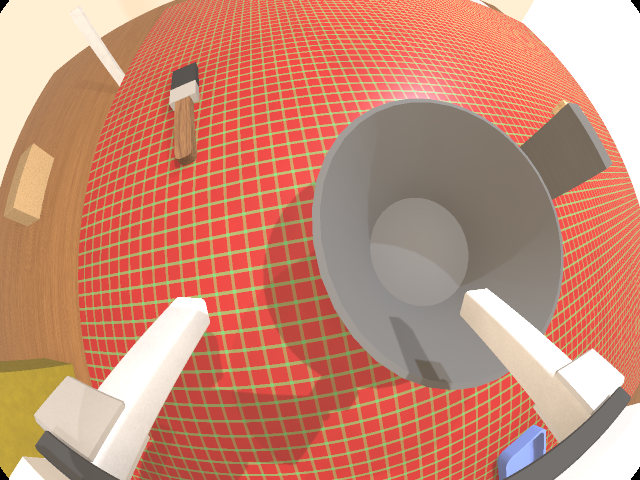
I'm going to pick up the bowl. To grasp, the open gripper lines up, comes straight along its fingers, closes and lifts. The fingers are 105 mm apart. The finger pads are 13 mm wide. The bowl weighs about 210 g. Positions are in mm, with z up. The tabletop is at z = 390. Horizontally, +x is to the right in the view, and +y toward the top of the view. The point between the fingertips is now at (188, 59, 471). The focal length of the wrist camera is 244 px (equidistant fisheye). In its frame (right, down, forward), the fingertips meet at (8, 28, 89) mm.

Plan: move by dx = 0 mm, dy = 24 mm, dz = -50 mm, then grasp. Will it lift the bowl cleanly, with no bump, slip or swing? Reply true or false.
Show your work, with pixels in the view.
Open fingertips: (245, 268) and (415, 265)
Their height above the table: 31 mm
Way in: clear.
The fingers overlap it by 51 mm from their tips.
Width at the pads: 24 mm
Once gripped, the pads press on it about 30° from head-on.
Weight: about 210 g
Center of mass: (441, 240)
That's more twist than the pads can resist.
Answer: false

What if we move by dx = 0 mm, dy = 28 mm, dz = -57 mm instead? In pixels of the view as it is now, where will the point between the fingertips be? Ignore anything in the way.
(331, 263)

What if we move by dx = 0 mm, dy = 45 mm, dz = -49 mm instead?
(331, 232)

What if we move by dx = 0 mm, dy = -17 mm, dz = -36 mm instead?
(334, 341)

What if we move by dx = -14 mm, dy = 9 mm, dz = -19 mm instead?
(305, 291)
